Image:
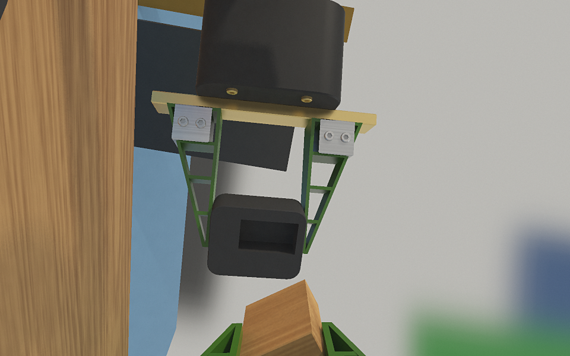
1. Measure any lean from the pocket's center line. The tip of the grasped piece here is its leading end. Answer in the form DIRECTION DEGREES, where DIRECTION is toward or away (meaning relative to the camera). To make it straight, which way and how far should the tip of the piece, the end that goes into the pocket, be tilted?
toward 6
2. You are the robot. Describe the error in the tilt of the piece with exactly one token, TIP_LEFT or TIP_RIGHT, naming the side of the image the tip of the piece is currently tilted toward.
TIP_RIGHT
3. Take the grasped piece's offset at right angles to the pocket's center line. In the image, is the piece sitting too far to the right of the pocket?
Yes
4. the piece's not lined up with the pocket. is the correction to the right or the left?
to the left
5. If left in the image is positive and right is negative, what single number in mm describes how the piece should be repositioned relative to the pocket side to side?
+2.4 mm
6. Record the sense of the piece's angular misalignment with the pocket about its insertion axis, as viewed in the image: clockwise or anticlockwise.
anticlockwise
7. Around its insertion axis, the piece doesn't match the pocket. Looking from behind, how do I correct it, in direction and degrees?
Clockwise by 32°
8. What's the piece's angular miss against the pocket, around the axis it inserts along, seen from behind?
32 degrees counterclockwise
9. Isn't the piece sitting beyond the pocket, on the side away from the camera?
No
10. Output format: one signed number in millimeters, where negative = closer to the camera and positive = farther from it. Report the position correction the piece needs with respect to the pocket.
6.4
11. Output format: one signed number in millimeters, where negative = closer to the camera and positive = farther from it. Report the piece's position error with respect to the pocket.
-6.4
